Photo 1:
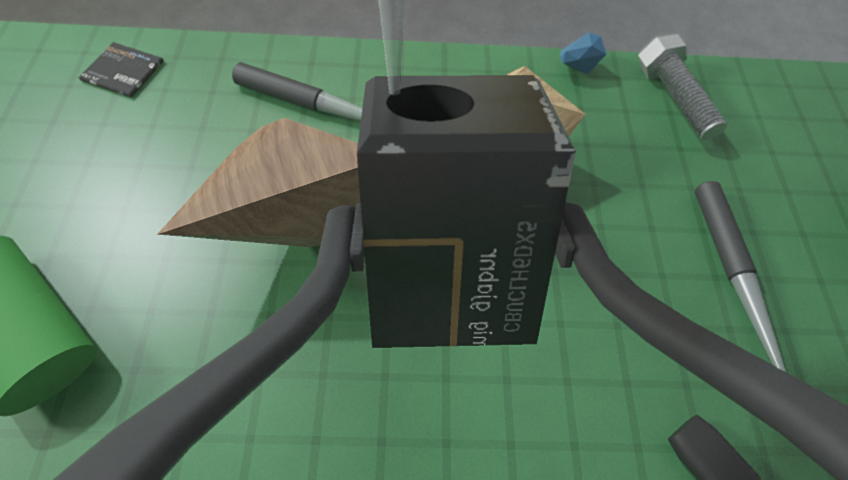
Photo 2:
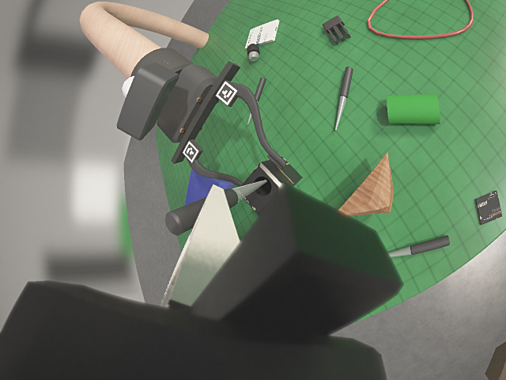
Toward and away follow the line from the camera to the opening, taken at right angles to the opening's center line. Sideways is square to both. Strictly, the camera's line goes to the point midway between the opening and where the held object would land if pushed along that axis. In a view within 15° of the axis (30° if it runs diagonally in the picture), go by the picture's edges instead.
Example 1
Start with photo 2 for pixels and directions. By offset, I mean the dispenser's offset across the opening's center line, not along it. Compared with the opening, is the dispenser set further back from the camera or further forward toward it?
Further forward
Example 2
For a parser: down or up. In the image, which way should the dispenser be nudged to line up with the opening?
down
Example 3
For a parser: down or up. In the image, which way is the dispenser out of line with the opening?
up
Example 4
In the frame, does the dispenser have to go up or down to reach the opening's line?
It has to go down in the frame.
